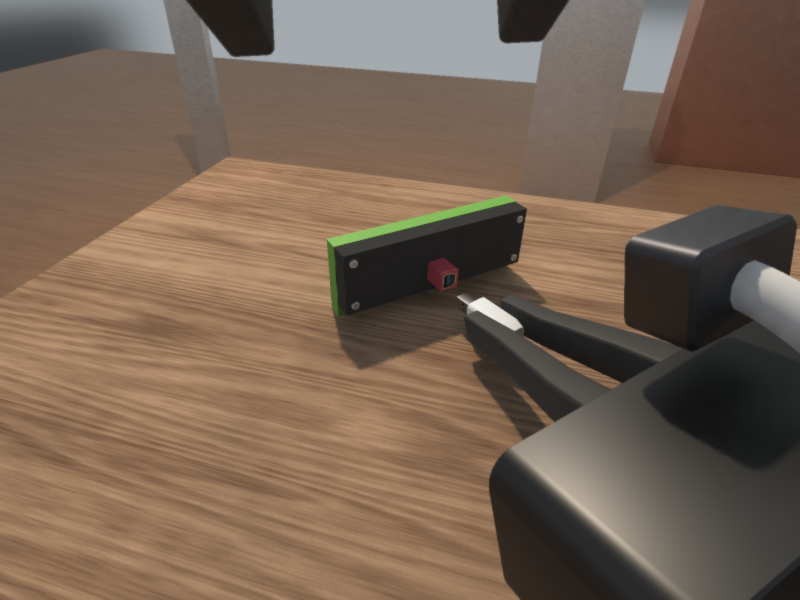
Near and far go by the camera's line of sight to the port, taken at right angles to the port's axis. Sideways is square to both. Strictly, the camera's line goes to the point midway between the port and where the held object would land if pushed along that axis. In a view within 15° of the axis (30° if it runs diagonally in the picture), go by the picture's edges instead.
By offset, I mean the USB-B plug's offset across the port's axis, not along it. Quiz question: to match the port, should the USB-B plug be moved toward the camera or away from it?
Toward it
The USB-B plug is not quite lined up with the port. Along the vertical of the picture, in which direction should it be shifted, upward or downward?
Upward
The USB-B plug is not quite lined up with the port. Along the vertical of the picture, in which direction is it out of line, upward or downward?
Downward
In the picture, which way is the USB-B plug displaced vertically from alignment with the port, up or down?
Down
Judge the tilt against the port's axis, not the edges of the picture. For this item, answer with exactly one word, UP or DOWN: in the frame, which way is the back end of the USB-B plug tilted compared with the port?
UP
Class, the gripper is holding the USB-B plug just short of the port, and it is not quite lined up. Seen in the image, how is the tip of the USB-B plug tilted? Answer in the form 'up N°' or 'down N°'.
down 5°
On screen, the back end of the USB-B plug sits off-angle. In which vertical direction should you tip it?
Down
